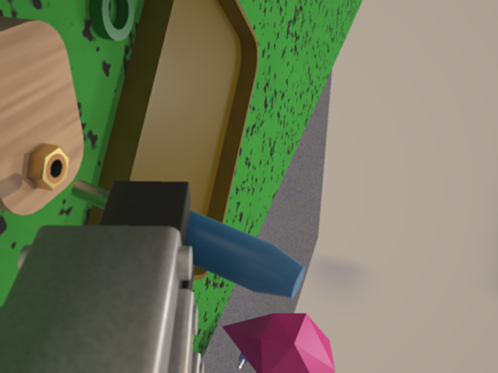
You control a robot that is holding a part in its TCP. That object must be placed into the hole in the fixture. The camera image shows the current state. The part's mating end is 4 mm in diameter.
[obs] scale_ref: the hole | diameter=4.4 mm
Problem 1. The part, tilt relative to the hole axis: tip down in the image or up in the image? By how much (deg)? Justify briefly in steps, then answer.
Tip at [75, 187]
50 mm back along its center line: [281, 275]
If it were straight, that would be at [295, 232]
The difference has a component of 44.0 px down in the image
At about 5.19 px/mm, that's 44.0 / 5.19 = 8.5 mm
Its back end leans asin(8.5 / 50) = 10° that way, so its tip points up in the image
Answer: 10° up
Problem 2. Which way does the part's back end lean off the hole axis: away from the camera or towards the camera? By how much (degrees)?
2° towards
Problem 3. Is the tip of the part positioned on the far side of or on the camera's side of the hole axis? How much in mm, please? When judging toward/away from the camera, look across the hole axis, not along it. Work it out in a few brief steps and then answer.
Tip at [75, 187], hole at [56, 168]
Gap along the axis ≈ 7.1 mm
Pushed straight in, it lands at [48, 181]
Its miss has a component of 4.6 px towards the camera
Scale that way ≈ 2.83 px/mm
Offset = 4.6 / 2.83 = 1.6 mm
Answer: 1.6 mm to the camera's side
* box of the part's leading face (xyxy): [71, 181, 80, 193]
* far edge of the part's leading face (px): [79, 187]
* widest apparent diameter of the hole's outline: 19 px
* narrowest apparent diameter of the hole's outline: 12 px
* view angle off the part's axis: 55°
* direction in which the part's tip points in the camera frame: [-0.89, -0.34, 0.30]
